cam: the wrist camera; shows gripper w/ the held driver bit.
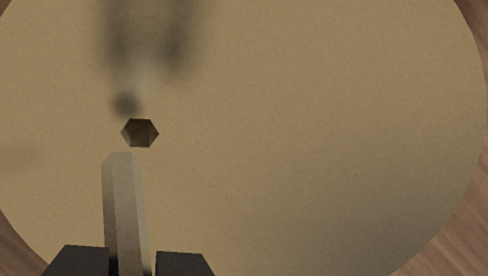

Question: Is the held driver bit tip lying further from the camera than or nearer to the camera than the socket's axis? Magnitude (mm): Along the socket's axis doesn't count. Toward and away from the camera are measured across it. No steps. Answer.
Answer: 0.4 mm further
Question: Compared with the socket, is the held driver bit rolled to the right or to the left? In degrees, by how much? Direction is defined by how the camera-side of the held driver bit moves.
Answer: 2° right
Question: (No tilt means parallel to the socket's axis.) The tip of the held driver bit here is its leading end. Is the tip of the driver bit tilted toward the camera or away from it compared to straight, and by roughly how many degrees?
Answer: Toward the camera, 5°
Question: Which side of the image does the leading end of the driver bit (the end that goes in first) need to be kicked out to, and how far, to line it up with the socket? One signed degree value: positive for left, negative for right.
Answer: -7°
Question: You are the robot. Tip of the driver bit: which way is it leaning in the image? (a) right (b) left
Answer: b
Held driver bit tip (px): x=120, y=163
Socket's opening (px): x=139, y=133
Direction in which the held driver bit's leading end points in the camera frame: [-0.03, -0.54, 0.84]
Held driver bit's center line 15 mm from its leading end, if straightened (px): x=114, y=223
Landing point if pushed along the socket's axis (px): x=123, y=133
